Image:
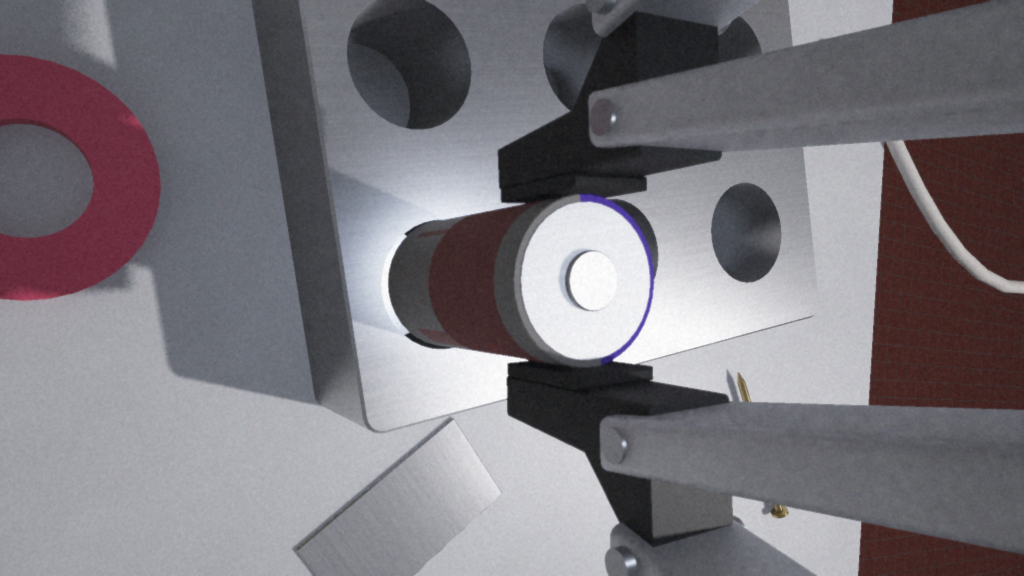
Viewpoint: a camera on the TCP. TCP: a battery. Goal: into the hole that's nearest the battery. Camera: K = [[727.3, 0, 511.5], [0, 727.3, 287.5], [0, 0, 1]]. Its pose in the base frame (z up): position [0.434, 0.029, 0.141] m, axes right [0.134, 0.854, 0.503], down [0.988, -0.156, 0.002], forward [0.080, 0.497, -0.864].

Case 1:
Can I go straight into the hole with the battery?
Yes. It's lined up and straight, so push it straight in.
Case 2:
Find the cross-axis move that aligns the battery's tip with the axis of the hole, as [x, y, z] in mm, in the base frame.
[0.3, 0.0, 0.0]
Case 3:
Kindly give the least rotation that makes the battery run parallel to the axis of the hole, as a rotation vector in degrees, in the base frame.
[0, 0, 0]
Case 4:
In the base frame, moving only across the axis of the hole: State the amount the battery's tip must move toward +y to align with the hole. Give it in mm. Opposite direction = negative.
0.0
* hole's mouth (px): [443, 284]
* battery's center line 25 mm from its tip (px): [505, 282]
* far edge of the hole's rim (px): [500, 284]
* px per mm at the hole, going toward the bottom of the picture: 4.8
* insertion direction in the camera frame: [-0.50, 0.00, 0.86]
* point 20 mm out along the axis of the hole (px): [489, 284]
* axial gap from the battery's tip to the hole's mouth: 1.2 mm
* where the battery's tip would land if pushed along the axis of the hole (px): [443, 282]
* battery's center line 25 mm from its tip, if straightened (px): [505, 282]
